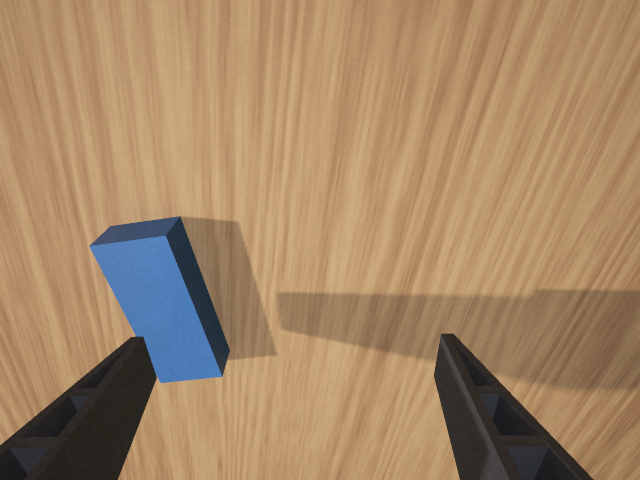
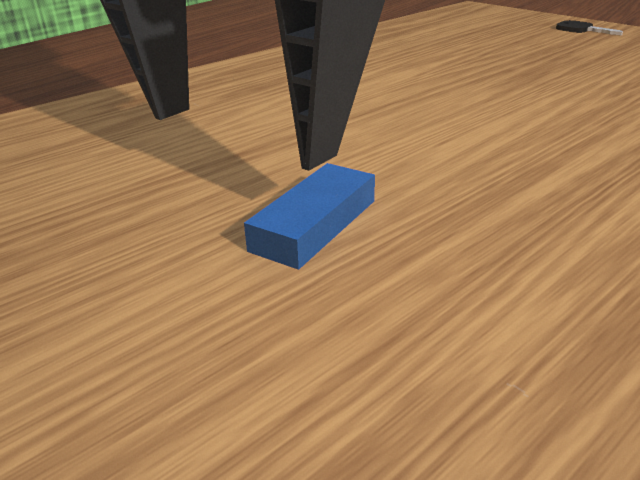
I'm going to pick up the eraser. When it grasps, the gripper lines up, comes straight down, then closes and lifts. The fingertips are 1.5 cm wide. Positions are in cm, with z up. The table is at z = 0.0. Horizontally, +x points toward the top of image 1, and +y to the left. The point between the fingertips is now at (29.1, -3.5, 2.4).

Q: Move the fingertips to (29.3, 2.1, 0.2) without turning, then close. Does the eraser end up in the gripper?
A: Yes.

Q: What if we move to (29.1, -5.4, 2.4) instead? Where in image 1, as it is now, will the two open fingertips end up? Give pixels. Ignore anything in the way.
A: (223, 358) and (512, 356)
